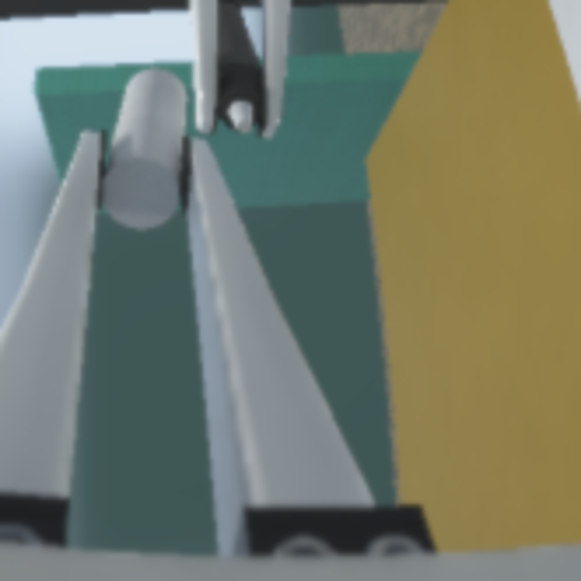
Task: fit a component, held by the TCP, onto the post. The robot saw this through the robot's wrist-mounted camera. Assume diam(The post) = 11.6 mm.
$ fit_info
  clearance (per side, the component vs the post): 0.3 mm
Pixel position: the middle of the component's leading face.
(155, 97)

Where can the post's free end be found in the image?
(244, 126)

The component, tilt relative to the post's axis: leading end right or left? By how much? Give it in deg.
Right, 3 deg

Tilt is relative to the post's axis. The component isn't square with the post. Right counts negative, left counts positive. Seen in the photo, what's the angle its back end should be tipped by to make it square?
-3°

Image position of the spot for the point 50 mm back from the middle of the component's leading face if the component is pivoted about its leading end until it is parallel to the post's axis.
(156, 188)

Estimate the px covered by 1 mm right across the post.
4.2

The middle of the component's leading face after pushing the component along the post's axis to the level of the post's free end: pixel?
(155, 92)

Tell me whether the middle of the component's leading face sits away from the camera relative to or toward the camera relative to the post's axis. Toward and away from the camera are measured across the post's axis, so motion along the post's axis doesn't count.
Toward

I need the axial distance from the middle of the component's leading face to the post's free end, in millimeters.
3.5 mm

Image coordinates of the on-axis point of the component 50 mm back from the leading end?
(140, 190)
